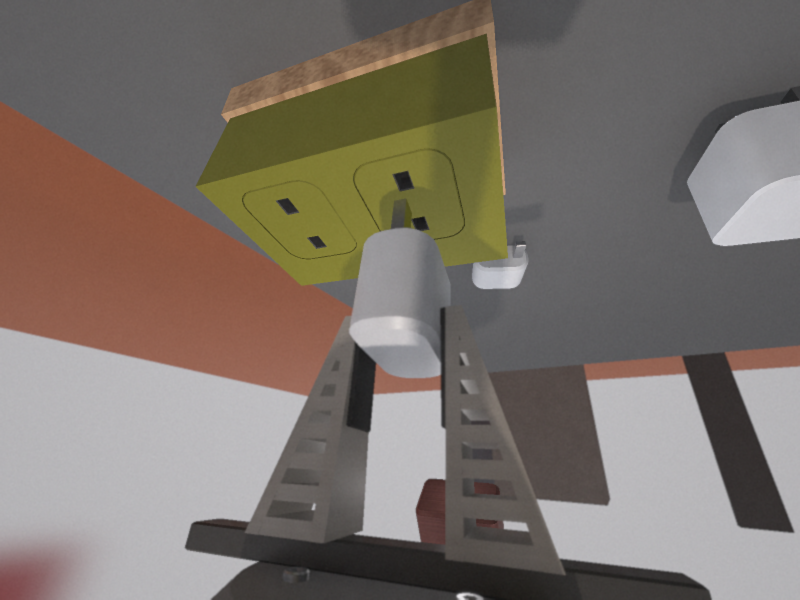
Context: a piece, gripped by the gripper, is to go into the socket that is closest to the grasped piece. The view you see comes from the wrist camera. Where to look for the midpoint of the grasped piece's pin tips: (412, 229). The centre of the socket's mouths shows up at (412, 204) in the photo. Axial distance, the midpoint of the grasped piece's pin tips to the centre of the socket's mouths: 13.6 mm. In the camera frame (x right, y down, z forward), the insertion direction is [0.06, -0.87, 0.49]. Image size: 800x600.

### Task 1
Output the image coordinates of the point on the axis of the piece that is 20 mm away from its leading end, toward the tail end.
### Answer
(409, 276)
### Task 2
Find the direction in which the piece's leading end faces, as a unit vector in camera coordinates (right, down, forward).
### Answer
[0.07, -0.85, 0.52]
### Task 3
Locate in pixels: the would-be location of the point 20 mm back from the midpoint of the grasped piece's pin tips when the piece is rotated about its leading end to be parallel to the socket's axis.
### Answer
(410, 278)
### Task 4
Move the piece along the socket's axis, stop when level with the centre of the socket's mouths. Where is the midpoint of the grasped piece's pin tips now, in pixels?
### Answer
(414, 200)
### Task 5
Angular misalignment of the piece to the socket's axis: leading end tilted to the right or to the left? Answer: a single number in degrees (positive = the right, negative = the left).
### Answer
1
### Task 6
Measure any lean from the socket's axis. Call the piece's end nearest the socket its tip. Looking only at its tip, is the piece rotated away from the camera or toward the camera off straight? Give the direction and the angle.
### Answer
Away from the camera, 2°
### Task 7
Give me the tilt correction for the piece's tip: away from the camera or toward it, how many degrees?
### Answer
Toward the camera, 2°
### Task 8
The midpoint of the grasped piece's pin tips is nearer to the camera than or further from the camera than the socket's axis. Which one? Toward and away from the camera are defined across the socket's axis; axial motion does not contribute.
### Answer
Nearer
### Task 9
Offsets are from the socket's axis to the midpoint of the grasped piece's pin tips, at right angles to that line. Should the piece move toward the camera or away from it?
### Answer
away
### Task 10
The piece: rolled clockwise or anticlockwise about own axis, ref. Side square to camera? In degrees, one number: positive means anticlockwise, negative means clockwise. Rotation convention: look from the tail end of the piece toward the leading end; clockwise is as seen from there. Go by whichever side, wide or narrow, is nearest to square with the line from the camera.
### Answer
19
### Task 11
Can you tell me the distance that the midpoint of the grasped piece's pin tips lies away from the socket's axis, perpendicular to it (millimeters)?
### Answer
1.9 mm
